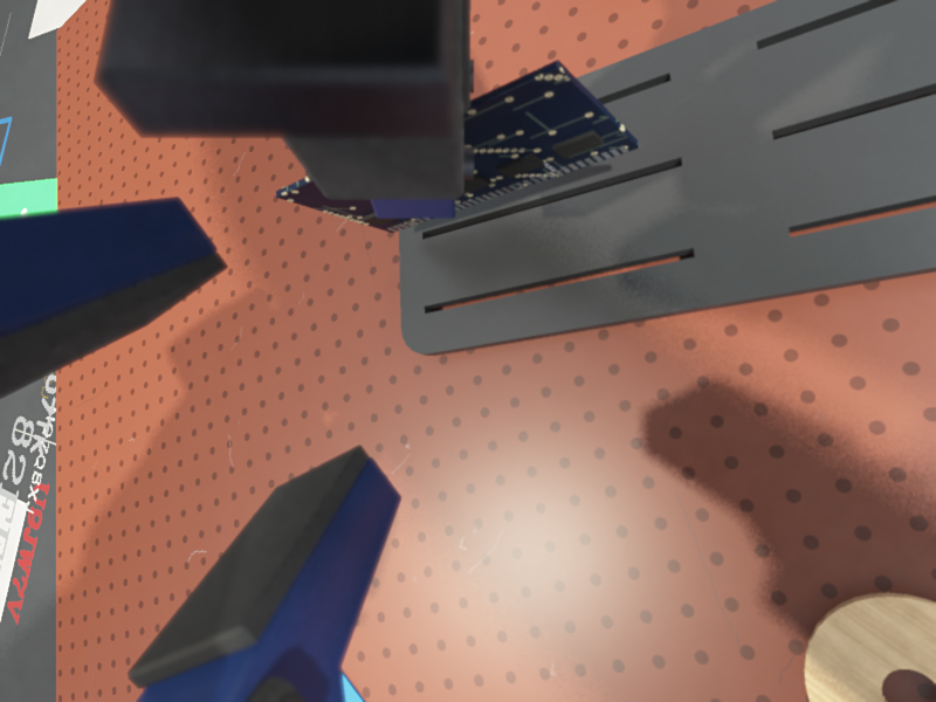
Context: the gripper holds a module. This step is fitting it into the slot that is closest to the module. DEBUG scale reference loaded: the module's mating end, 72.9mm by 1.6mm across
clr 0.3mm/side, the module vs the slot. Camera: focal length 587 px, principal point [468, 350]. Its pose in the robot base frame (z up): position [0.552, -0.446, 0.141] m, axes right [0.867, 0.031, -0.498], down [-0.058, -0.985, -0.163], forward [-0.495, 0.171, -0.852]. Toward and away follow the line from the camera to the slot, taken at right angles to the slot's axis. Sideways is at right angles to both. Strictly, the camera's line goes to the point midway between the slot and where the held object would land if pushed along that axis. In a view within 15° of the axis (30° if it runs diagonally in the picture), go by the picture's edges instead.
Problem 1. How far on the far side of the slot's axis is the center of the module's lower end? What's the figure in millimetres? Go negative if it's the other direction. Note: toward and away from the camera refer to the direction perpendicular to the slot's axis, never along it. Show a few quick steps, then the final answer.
Leading end at [498, 193], slot at [537, 202]
Gap along the axis ≈ 10.4 mm
Pushed straight in, it lands at [516, 208]
Its miss has a component of 12.0 px farther from the camera
Scale that way ≈ 3.13 px/mm
Offset = 12.0 / 3.13 = 3.8 mm
Final answer: 3.8
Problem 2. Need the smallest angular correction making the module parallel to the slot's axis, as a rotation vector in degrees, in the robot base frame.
[-7, 5, 0]
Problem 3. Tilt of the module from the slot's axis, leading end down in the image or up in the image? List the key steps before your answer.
Leading end at [498, 193]
10 mm back along its center line: [477, 182]
If it were straight, that would be at [480, 177]
The difference has a component of 6.0 px down in the image
At about 4.28 px/mm, that's 6.0 / 4.28 = 1.4 mm
Its tail end leans asin(1.4 / 10) = 8° that way, so its leading end points up in the image
Final answer: up
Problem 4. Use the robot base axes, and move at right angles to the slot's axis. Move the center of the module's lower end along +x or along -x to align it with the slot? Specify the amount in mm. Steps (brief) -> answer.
Move down in the image ≈ -4.7 mm, along [-0.73, -0.69, 0.00]
Move farther from the camera ≈ -3.8 mm, along [-0.69, 0.73, 0.00]
x: -4.7 × -0.73 + -3.8 × -0.69 = 6.1 mm
Final answer: +x, 6.1 mm
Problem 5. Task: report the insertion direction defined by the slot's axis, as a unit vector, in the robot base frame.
[0.00, 0.00, -1.00]
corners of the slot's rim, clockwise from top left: [424, 231], [677, 158], [678, 166], [424, 238]
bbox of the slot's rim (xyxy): [424, 158, 678, 238]
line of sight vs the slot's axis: 33 degrees
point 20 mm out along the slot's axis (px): [503, 170]
